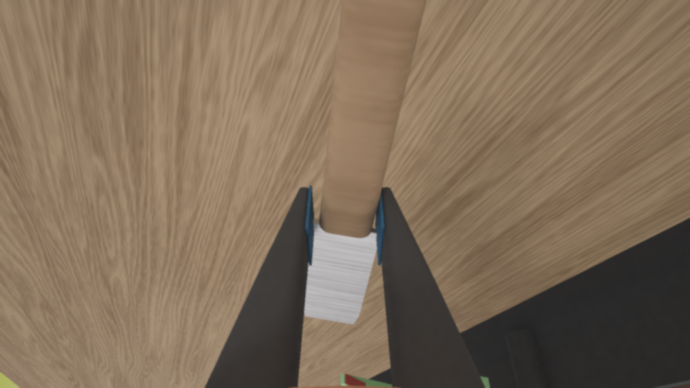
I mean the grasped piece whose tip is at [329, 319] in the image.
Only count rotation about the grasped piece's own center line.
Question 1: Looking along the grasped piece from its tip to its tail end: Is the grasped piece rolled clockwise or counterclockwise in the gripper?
counterclockwise
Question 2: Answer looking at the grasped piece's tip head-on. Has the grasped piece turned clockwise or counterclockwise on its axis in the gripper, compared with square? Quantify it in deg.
6.9° counterclockwise
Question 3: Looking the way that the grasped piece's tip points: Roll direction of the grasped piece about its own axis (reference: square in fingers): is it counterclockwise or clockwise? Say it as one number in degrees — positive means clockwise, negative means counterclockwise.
6.9
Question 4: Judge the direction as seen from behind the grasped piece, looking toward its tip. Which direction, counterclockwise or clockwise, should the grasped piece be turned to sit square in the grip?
counterclockwise
